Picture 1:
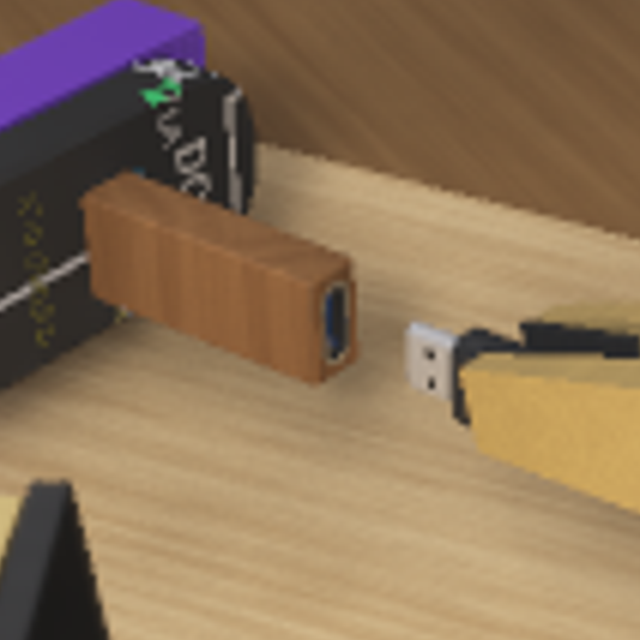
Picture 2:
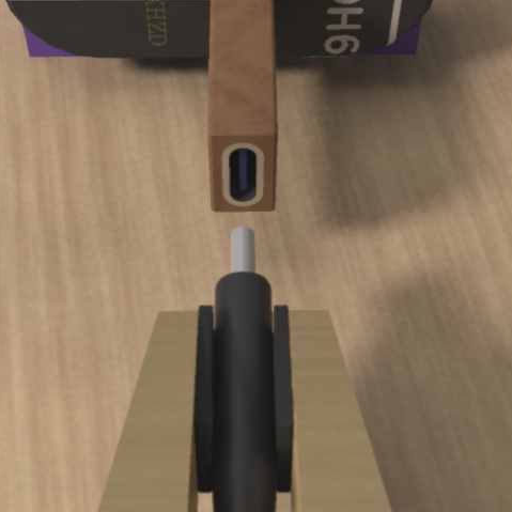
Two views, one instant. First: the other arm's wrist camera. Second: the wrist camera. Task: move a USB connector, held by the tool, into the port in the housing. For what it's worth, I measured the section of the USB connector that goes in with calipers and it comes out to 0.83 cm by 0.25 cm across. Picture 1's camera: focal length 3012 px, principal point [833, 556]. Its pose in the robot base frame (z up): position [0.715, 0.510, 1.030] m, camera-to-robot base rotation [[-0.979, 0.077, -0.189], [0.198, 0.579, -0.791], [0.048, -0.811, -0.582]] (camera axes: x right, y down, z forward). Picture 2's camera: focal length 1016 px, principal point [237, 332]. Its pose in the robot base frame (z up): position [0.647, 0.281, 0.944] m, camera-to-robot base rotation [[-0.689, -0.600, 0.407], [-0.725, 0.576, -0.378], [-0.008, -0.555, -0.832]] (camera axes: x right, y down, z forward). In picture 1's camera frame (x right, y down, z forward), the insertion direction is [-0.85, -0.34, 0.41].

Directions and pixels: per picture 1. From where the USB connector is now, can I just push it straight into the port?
Yes. It's lined up and straight, so guide it straight in.
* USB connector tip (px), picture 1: [413, 354]
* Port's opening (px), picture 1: [336, 323]
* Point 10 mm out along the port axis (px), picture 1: [408, 352]
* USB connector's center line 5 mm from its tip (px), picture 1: [451, 368]
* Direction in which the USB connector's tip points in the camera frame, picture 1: [-0.85, -0.34, 0.41]
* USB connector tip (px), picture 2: [243, 250]
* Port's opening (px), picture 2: [242, 175]
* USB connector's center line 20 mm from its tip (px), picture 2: [243, 413]
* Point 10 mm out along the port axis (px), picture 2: [243, 244]
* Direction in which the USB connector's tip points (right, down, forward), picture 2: [0.00, -0.83, 0.56]
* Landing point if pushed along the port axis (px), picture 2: [242, 175]
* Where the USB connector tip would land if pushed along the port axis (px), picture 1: [335, 323]
